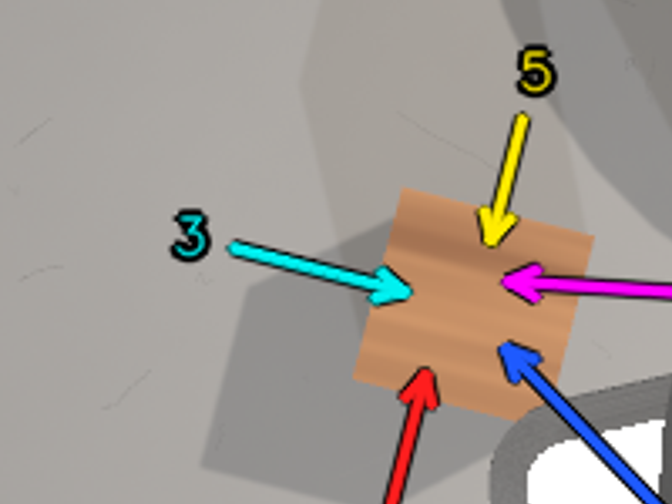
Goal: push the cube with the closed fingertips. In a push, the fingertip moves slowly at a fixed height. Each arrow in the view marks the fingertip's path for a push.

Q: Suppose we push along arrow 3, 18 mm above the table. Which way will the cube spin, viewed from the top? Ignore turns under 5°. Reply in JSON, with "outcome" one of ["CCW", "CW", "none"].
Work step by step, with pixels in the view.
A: The push goes from (234, 248) to (404, 291).
In the view, it goes mostly right.
The center of mass is at (477, 311).
The push's line passes through the center of mass.
Pushing right, through the center of mass, slides it with almost no turn.
Answer: {"outcome": "none"}
